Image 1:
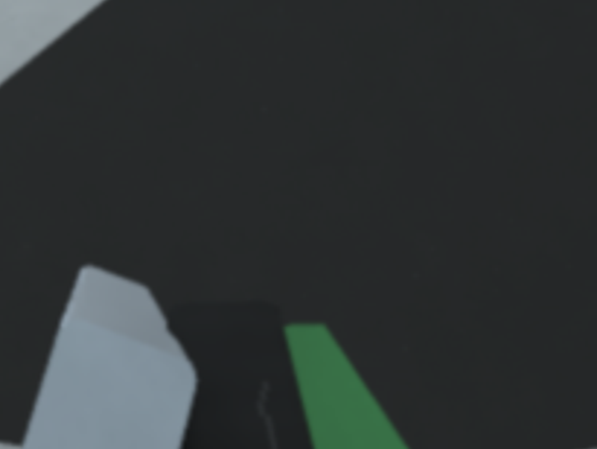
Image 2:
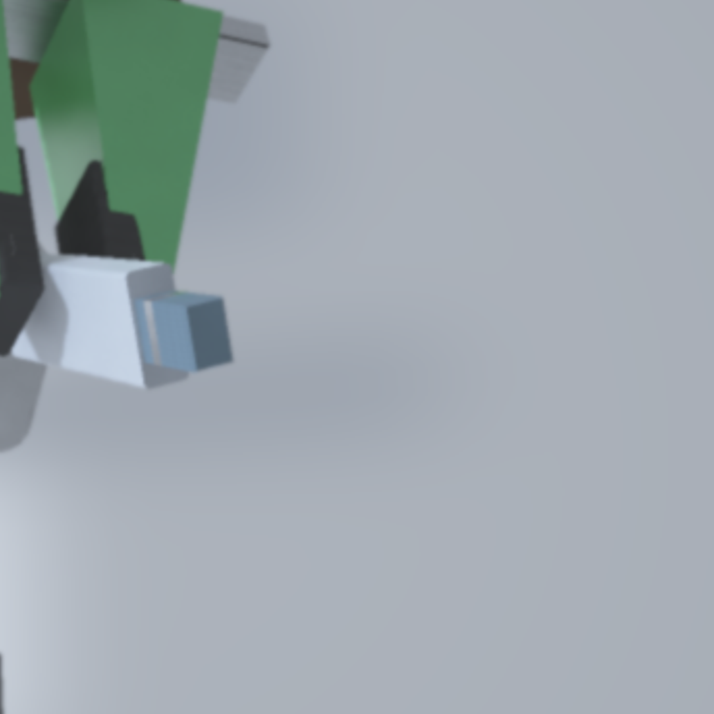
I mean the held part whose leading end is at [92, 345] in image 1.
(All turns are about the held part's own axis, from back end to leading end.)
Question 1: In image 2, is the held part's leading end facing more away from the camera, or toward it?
Toward
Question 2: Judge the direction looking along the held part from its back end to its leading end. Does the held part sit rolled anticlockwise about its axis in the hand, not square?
No
